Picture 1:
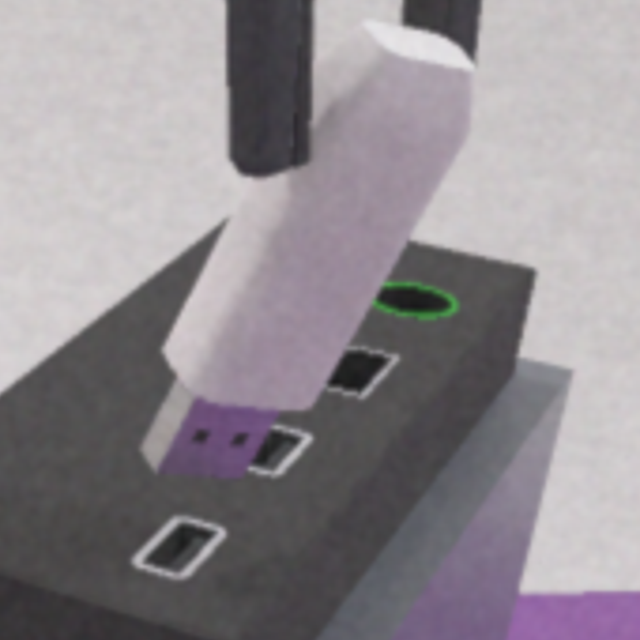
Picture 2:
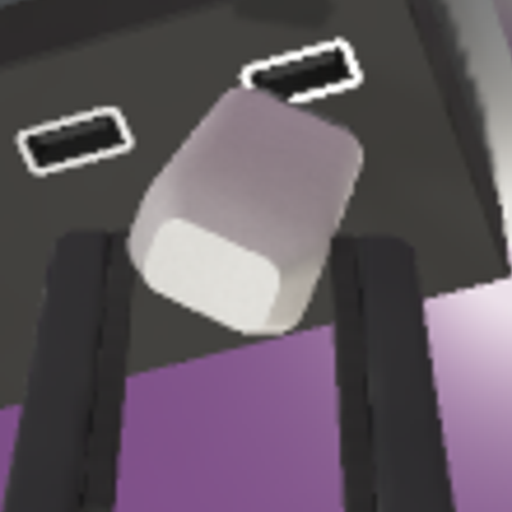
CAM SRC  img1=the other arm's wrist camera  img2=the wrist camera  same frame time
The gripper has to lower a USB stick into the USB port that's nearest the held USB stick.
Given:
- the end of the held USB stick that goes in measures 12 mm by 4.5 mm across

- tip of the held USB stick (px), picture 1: (190, 464)
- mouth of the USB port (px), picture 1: (180, 547)
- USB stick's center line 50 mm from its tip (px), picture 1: (406, 69)
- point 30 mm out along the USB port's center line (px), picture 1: (214, 304)
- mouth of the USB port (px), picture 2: (300, 76)
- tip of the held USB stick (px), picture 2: (298, 122)
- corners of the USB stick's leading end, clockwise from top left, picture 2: (259, 85), (352, 126), (337, 160), (245, 119)
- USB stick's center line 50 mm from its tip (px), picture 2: (217, 265)
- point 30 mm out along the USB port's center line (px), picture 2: (293, 219)
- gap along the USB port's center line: 10.6 mm
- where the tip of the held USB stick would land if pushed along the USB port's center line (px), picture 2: (300, 77)
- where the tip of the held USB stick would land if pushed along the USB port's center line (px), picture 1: (179, 546)
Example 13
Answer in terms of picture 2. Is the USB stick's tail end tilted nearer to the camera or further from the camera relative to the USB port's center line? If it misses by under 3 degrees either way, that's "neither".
nearer
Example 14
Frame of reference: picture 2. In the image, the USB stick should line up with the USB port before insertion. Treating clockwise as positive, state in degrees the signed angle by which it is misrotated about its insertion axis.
+39.8°
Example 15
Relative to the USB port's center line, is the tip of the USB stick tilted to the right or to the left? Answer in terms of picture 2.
right
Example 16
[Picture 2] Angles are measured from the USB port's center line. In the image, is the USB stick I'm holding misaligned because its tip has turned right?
Yes
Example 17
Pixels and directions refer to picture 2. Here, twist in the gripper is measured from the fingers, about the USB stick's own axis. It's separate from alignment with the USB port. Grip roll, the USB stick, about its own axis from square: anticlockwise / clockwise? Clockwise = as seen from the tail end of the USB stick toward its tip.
clockwise
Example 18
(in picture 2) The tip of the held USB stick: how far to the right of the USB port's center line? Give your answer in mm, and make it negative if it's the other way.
0.0
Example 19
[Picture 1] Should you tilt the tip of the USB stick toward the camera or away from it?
toward
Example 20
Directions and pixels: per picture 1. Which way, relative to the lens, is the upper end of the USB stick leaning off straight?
Toward the lens
